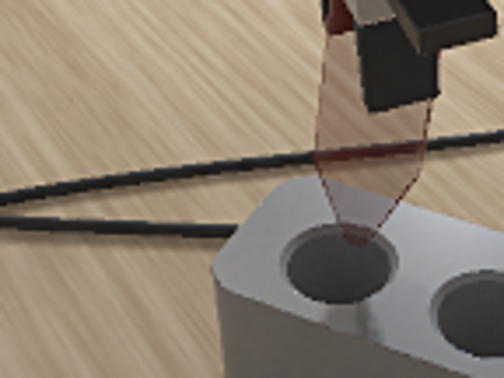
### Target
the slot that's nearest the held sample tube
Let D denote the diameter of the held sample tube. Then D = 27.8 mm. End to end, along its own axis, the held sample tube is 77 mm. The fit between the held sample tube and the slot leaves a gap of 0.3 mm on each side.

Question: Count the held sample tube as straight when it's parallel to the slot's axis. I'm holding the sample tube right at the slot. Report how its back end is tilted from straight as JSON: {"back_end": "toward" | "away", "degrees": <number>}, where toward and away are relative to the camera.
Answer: {"back_end": "away", "degrees": 4}
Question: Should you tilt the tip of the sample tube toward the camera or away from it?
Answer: away
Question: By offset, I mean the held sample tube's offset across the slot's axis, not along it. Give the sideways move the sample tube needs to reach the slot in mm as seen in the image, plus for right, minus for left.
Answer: -4.9 mm
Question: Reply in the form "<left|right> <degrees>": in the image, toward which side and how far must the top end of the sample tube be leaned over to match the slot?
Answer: left 7
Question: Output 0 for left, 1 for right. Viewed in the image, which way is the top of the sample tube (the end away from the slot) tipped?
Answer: 1
